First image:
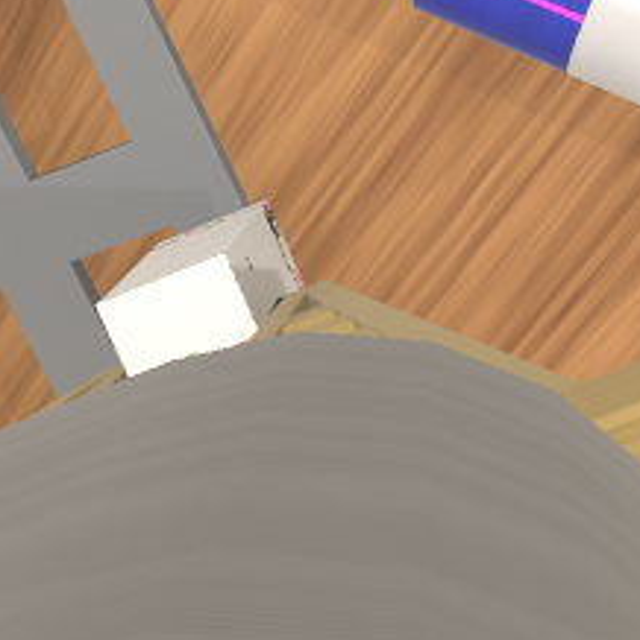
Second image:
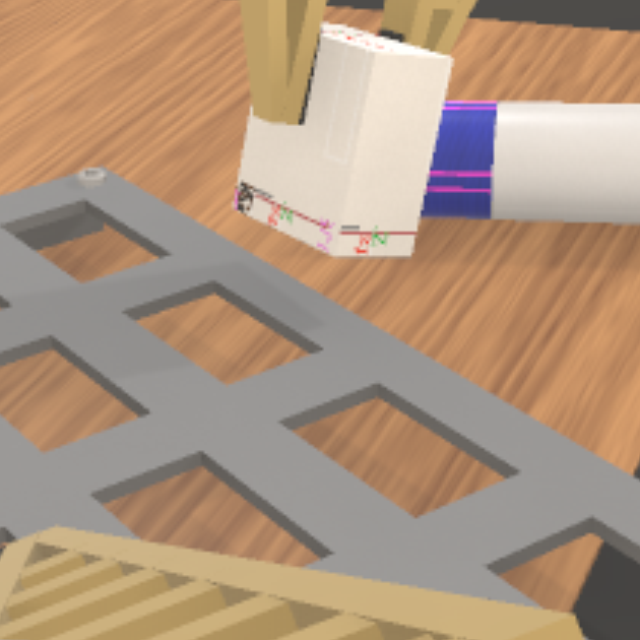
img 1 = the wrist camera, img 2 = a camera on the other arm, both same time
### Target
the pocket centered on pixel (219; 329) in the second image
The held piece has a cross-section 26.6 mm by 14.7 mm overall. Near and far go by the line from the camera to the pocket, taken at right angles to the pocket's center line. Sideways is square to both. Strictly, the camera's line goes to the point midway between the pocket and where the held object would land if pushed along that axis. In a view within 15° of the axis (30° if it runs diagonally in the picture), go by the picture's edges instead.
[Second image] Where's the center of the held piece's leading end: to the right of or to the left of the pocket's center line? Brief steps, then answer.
Leading end at [319, 232], pocket at [219, 329]
Gap along the axis ≈ 9.7 mm
Pushed straight in, it lands at [320, 288]
Its miss has a component of 101.5 px to the right
Scale that way ≈ 6.52 px/mm
Offset = 101.5 / 6.52 = 15.6 mm
Answer: Right
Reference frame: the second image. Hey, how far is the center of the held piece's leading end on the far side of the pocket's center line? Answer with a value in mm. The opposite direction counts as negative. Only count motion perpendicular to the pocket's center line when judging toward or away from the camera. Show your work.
The second image: leading end at [319, 232], pocket at [219, 329]
The first image: leading end at [255, 315], pocket at [166, 337]
Let g be the gap along the axis, d the offset away from the second image's camera, and s the offset to the right in the second image
s ≈ 15.6 mm
In the second image it looks 14.2 mm out along the axis: 0.88 g + 0.47 d - 0.02 s = 14.2
In the first image it looks -9.6 mm out along the axis: 0.6 g - 0.66 d - 0.45 s = -9.6
Solving: g = 9.7 mm, d = 12.7 mm
Answer: 12.7
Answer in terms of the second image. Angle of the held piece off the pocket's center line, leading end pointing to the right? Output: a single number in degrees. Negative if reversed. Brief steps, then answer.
Leading end at [319, 232]
20 mm back along its center line: [344, 103]
If it were straight, that would be at [318, 109]
The difference has a component of 27.7 px to the right
At about 6.75 px/mm, that's 27.7 / 6.75 = 4.1 mm
Its back end leans asin(4.1 / 20) = 12° that way, so its leading end points to the left
Answer: -12
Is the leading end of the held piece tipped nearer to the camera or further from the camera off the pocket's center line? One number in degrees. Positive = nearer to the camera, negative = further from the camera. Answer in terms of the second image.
12
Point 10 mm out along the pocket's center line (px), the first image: [132, 369]
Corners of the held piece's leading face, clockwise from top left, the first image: [159, 242], [266, 199], [349, 388], [244, 429]
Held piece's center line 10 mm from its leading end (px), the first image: [242, 338]
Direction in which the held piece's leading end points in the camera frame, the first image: [0.00, -0.15, 0.99]
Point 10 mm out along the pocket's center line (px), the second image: [217, 270]
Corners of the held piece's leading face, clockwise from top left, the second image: [232, 208], [306, 210], [411, 257], [334, 257]
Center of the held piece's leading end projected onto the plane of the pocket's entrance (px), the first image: [283, 286]
